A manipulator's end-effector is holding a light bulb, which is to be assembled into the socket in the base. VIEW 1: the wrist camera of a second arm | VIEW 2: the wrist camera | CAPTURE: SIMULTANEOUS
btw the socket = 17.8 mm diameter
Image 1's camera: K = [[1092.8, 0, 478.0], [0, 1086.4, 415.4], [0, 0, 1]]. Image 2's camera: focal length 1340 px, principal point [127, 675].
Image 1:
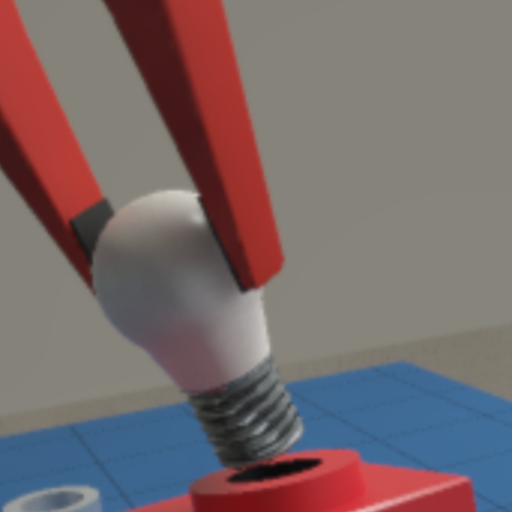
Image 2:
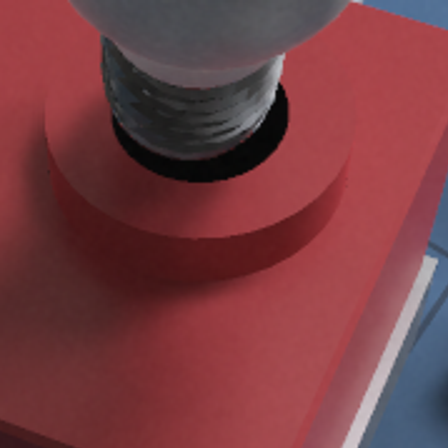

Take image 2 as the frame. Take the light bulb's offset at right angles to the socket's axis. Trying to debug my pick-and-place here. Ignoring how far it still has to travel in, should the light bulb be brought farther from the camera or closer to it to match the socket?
Farther
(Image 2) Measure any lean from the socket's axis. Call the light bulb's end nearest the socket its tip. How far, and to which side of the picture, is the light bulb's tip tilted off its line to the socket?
2° to the left
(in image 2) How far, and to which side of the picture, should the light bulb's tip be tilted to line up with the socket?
2° to the right
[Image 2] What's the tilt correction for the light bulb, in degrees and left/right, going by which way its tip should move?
2° right
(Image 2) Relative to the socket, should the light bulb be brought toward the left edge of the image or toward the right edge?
It should be brought toward the right edge.
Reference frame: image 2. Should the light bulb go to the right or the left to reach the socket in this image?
The right
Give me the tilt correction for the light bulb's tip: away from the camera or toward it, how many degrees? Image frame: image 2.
Toward the camera, 21°
